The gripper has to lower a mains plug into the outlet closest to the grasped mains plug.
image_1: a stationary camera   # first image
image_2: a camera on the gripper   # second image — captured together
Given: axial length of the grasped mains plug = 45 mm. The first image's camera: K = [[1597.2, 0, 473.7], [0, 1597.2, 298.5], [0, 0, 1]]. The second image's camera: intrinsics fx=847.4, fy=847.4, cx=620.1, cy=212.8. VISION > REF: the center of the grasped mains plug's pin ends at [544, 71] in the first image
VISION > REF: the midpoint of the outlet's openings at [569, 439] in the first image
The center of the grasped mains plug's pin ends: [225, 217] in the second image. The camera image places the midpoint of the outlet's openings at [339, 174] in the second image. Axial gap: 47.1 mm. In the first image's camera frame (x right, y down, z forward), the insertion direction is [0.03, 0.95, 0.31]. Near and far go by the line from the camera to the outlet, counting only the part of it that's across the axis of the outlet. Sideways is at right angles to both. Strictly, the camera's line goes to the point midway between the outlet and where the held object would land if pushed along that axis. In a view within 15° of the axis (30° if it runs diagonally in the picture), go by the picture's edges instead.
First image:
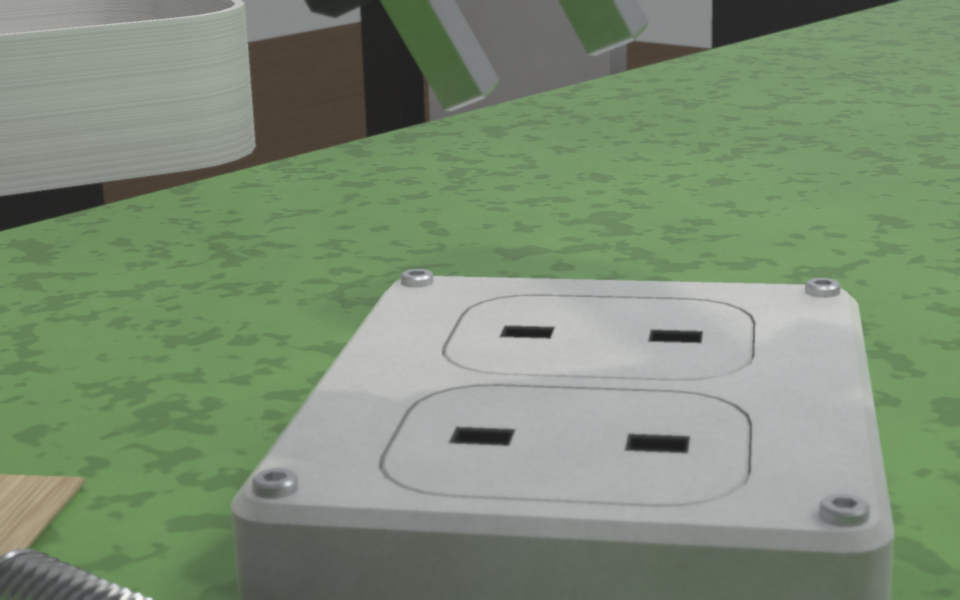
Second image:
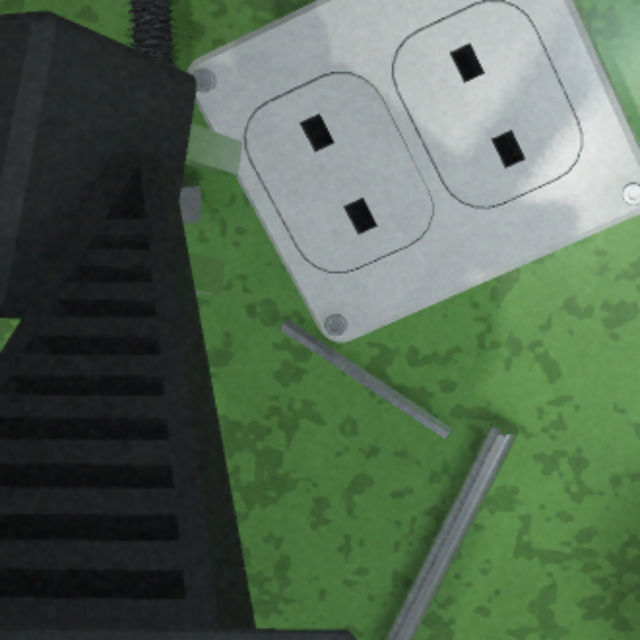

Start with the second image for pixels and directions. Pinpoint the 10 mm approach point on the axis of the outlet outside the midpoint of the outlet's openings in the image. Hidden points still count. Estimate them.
[324, 181]
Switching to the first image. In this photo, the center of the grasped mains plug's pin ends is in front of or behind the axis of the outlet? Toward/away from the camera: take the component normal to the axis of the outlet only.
In front
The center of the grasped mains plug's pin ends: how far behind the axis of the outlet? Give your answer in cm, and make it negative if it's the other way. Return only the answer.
-0.5
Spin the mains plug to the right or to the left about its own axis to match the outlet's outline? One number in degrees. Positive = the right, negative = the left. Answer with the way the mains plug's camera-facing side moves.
24.4
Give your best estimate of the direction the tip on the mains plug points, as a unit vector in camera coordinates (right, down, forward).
[0.49, 0.82, 0.29]
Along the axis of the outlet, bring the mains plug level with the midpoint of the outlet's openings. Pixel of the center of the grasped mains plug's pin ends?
[550, 454]
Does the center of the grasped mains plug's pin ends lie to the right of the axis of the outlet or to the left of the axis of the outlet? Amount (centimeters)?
Left, 0.2 cm
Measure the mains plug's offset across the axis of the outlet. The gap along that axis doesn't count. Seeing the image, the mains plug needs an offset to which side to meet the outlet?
The right
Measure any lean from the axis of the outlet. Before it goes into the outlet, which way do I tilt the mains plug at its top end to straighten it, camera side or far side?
Far side
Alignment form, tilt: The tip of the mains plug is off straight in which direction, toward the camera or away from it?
The tip is off straight by 2.8° away from the camera.
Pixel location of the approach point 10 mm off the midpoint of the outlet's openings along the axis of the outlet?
[568, 364]
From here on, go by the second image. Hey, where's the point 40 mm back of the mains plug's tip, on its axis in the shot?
[16, 164]
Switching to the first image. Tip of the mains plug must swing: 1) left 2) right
1
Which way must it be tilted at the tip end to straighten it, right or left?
left
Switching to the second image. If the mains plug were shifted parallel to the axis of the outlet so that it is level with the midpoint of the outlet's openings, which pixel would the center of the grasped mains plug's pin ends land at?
[318, 176]
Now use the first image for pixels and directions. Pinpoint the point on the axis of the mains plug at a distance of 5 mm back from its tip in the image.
[522, 33]
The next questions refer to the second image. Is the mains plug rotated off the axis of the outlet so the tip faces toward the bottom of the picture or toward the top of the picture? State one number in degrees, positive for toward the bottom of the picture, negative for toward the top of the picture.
26.9
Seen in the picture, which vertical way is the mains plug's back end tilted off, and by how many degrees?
Up, 26.9°
